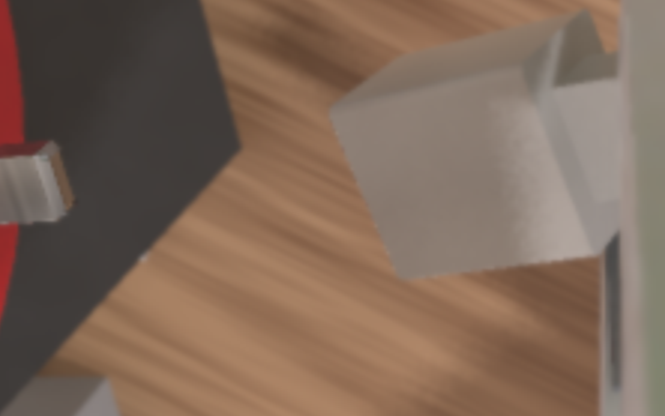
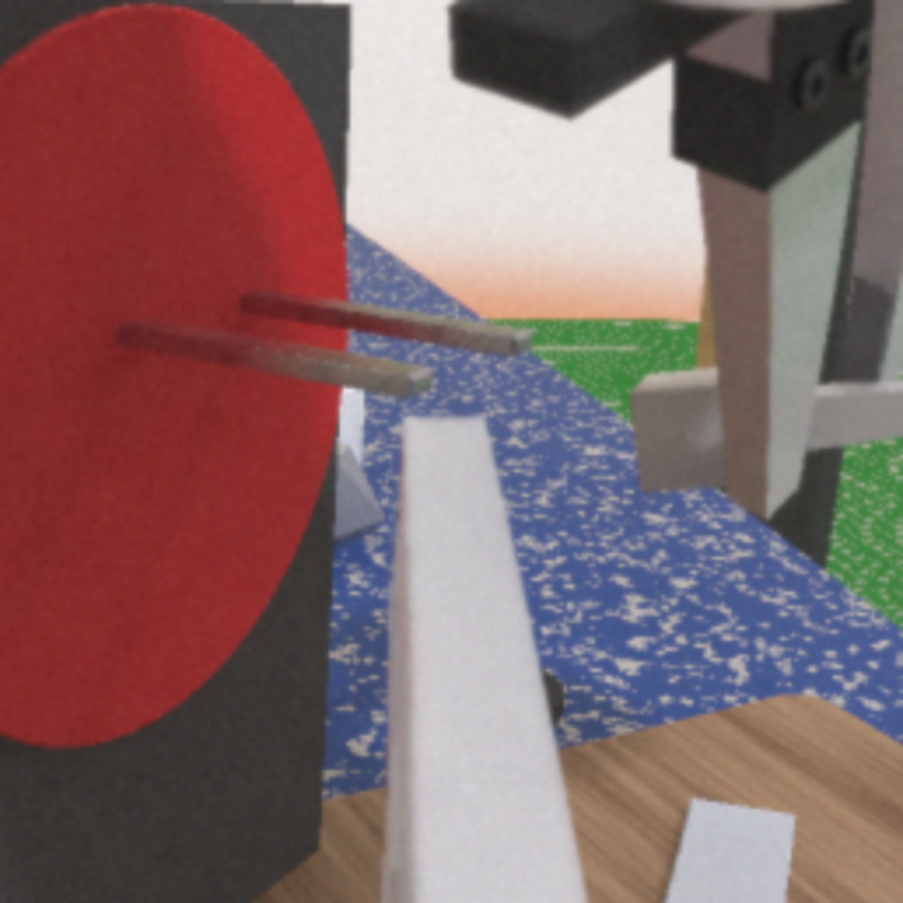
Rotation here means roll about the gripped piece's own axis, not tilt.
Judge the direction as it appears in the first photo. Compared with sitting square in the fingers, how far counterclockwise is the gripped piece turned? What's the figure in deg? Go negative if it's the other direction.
-21
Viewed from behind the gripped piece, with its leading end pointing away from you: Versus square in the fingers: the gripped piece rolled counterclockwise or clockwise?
Clockwise
